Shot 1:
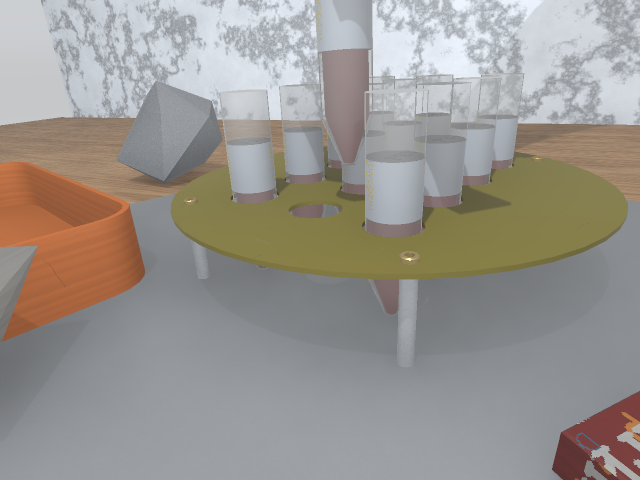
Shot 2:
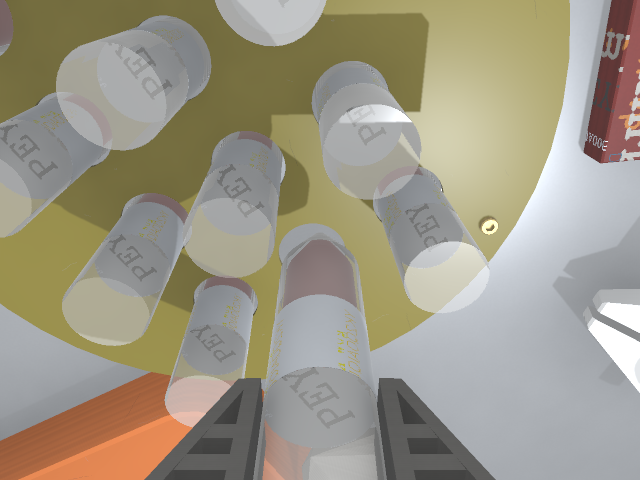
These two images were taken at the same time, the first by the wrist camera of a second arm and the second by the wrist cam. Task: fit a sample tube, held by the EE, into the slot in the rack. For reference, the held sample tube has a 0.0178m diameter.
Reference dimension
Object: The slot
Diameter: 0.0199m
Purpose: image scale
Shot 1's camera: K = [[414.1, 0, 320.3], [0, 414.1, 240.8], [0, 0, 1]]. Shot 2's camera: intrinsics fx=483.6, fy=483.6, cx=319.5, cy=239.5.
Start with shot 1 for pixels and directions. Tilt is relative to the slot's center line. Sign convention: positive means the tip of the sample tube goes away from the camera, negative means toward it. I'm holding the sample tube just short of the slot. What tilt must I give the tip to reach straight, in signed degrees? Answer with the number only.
2
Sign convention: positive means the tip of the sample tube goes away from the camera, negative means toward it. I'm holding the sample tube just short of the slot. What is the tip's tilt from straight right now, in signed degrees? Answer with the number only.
-2
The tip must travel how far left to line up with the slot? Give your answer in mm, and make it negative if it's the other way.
12.6
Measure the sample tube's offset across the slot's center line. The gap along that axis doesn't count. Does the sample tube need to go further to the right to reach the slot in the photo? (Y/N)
N
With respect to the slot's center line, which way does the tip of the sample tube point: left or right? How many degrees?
Right, 1°
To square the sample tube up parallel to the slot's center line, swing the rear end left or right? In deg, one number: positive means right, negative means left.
1
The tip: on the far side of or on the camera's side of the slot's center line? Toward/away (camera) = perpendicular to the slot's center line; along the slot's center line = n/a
Far side
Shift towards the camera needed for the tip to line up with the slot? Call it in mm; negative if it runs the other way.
2.8
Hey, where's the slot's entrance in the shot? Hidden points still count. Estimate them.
[315, 208]
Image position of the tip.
[349, 164]
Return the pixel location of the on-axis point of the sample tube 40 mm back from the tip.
[344, 39]
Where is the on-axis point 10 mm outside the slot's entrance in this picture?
[314, 182]
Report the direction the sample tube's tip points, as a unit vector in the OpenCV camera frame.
[0.06, 0.93, 0.36]
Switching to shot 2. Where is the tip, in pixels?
[320, 240]
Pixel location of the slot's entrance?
[312, 253]
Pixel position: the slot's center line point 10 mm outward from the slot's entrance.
[313, 271]
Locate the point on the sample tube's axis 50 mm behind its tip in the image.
[320, 385]
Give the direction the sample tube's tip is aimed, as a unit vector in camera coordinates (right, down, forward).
[0.00, -0.48, 0.88]
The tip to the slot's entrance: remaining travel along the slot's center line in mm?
15.1 mm
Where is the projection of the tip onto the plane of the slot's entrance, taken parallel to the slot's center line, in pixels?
[318, 214]
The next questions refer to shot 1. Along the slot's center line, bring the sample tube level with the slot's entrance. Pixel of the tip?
[349, 204]
